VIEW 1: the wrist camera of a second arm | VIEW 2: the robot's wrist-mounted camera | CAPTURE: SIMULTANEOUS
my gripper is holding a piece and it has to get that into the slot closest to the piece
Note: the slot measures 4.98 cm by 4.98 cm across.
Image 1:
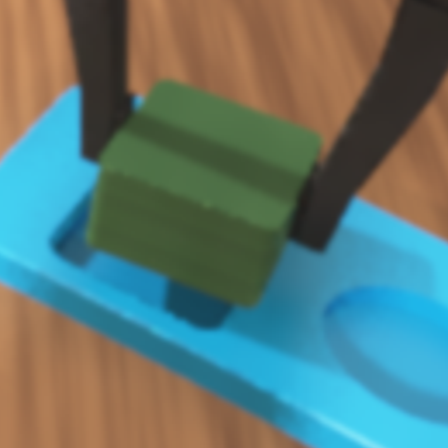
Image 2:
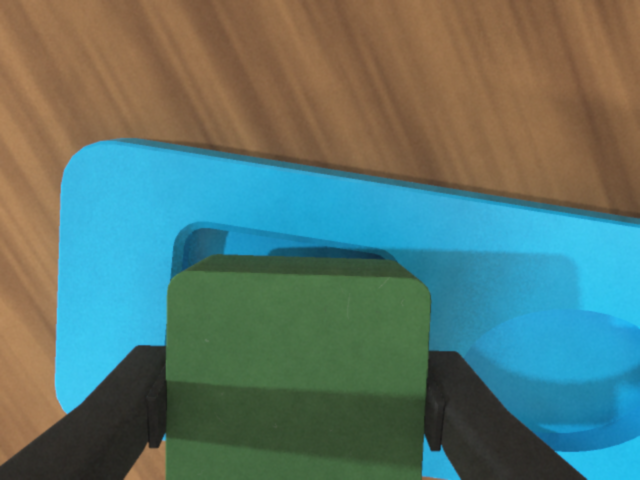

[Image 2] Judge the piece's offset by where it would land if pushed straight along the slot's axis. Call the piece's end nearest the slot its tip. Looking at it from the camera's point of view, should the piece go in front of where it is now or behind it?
front
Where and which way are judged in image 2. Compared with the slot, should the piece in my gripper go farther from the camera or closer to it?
It should go closer to the camera.
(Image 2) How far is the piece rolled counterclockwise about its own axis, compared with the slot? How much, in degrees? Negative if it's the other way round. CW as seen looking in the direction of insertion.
7.1
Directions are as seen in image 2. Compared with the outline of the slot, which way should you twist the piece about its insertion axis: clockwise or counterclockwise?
Twist it clockwise.
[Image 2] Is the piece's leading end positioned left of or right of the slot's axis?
Right
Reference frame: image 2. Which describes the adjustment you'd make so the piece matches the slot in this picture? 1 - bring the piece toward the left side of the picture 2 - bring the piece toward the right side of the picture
1
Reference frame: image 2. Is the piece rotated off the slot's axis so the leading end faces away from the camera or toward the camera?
Away
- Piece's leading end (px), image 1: x=196, y=226
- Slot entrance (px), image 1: x=175, y=229
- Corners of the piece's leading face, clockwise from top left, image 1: x=145, y=152, x=302, y=211, x=254, y=313, x=80, y=245
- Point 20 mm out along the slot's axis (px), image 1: x=184, y=178
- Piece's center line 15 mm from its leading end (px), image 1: x=208, y=182
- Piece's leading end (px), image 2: x=300, y=357
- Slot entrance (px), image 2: x=276, y=340
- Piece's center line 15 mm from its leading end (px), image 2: x=298, y=380
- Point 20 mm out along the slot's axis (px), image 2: x=268, y=384
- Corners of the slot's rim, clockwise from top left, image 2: x=183, y=226, x=397, y=259, x=359, y=442, x=166, y=415
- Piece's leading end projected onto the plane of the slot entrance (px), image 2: x=301, y=346
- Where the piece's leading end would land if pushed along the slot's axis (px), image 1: x=194, y=240
